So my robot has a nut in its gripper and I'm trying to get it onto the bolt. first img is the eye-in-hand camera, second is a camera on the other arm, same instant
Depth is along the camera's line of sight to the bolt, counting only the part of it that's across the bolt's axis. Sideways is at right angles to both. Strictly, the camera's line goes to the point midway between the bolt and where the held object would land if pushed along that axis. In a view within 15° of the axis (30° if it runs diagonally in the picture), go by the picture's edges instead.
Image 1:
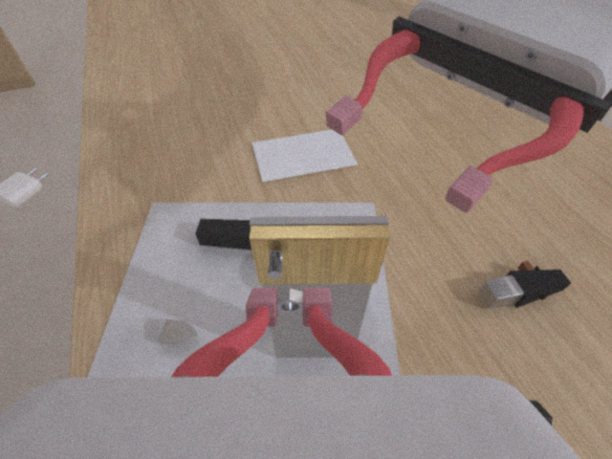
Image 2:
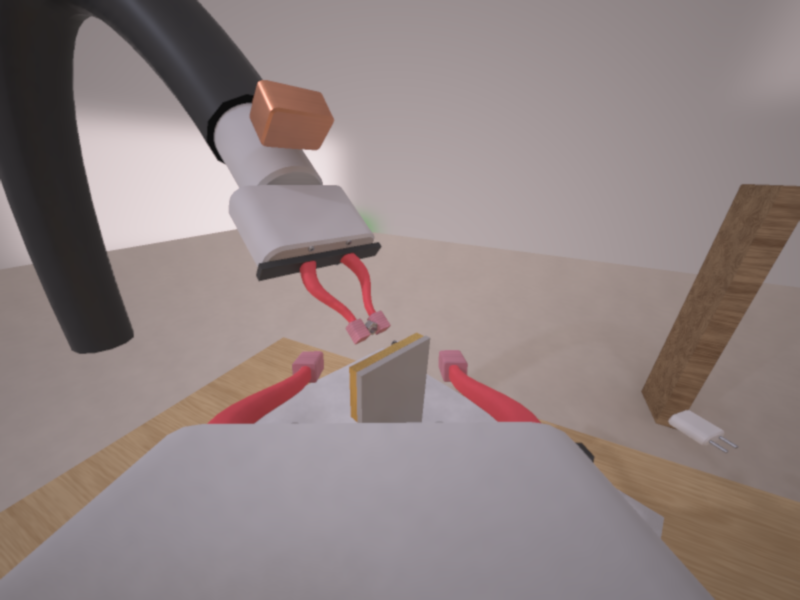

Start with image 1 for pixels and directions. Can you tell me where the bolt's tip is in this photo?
(274, 275)
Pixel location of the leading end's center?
(290, 294)
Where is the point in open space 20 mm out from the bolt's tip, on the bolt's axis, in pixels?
(272, 319)
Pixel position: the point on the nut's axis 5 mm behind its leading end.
(290, 306)
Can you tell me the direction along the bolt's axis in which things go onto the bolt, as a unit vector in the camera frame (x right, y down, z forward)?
[0.00, -0.78, 0.63]
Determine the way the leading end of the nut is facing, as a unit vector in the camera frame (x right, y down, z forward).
[-0.03, -0.78, 0.63]
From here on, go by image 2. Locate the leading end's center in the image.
(373, 329)
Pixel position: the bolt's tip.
(393, 343)
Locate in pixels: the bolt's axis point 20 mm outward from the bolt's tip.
(375, 333)
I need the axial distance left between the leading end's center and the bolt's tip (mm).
14 mm
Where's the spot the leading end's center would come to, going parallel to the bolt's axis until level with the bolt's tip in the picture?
(386, 336)
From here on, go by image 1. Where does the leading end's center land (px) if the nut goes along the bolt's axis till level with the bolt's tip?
(290, 264)
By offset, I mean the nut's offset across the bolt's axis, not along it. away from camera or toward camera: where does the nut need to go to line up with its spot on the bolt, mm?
away from camera, 9 mm
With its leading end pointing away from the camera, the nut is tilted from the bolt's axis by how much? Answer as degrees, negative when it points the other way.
0
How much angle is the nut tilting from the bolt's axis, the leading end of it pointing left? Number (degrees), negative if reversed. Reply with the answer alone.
+2
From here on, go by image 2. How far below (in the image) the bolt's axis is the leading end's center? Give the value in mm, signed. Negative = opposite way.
-2
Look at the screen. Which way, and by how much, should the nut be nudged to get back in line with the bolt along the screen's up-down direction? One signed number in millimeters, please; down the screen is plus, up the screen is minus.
+2 mm
